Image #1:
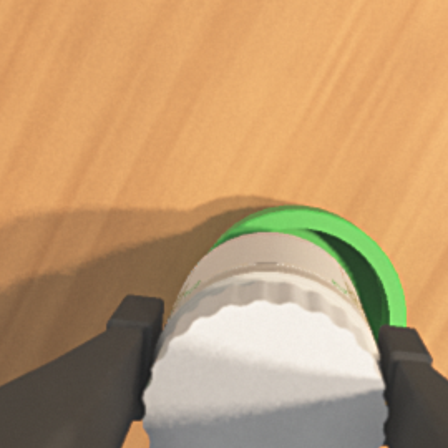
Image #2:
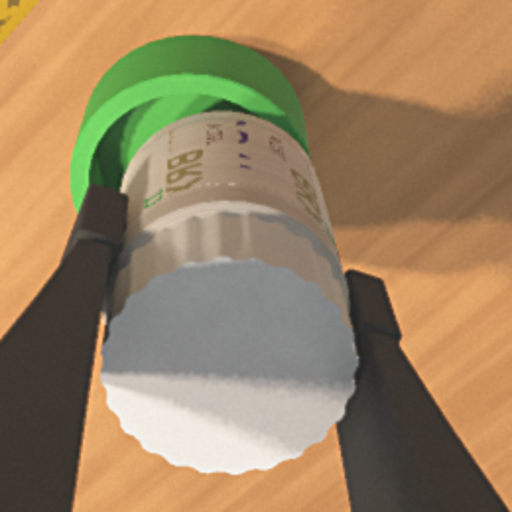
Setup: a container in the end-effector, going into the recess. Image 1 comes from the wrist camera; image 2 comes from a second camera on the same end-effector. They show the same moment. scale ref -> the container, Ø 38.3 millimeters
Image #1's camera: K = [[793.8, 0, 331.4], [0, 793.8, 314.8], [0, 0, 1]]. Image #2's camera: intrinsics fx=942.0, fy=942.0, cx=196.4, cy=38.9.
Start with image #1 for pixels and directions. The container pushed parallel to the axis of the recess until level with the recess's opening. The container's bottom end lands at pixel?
x=269, y=318
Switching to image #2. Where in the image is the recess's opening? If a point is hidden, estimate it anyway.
x=190, y=185
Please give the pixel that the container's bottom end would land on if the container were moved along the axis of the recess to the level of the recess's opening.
x=220, y=194
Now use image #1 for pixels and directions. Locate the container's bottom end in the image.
x=269, y=320
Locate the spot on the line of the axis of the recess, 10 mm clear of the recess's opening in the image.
x=299, y=331
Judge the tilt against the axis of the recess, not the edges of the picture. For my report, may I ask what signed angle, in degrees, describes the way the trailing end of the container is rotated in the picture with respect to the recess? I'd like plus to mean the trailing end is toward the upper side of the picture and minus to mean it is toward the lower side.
-5°
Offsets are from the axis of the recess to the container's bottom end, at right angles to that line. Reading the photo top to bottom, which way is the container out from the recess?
Toward the top
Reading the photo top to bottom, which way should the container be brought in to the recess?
Toward the bottom
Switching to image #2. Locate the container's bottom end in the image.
x=220, y=199
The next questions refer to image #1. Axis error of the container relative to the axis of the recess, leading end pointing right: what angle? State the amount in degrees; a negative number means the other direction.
1
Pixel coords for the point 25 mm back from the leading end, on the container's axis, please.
x=268, y=360
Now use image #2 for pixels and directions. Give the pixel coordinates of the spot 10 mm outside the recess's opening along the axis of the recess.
x=188, y=214
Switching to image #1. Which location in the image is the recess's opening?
x=297, y=321
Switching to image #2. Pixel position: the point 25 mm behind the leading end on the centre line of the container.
x=223, y=269
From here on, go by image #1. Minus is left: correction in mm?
6.0 mm
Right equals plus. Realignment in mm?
6.0 mm
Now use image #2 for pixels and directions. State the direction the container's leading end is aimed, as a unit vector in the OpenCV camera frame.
[0.00, -0.31, 0.95]
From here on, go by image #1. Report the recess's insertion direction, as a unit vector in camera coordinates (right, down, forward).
[-0.08, -0.19, 0.98]
